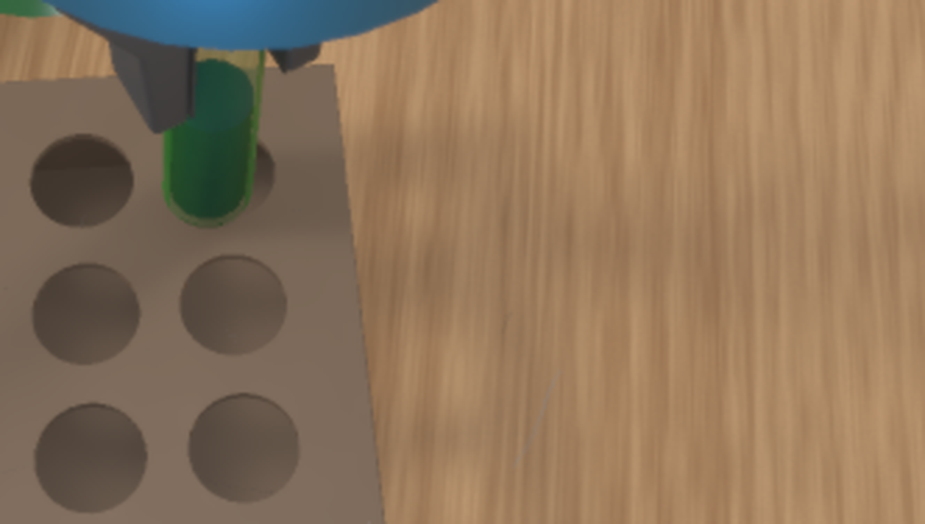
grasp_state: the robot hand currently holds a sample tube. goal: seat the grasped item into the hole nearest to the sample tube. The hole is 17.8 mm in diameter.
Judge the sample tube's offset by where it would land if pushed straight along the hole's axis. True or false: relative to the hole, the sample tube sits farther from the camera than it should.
False

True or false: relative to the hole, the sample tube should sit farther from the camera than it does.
True

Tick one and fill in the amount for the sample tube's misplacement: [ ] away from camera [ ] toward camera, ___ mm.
Toward camera, 4.7 mm

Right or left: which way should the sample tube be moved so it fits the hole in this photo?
right

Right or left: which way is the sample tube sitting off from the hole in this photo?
left
